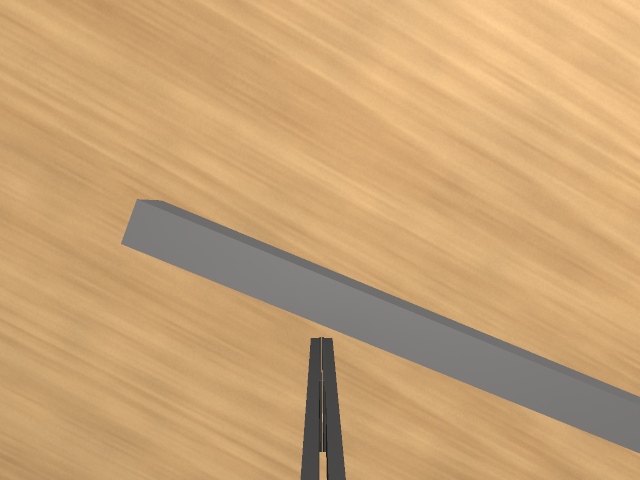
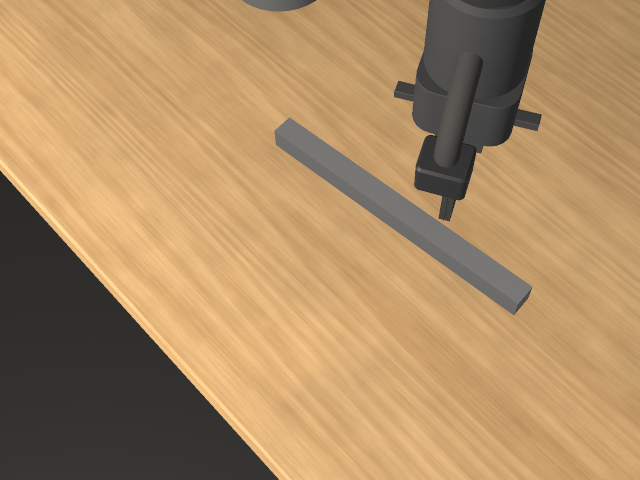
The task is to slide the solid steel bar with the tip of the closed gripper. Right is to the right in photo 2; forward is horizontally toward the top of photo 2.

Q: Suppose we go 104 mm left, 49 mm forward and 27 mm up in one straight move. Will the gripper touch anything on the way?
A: Yes.
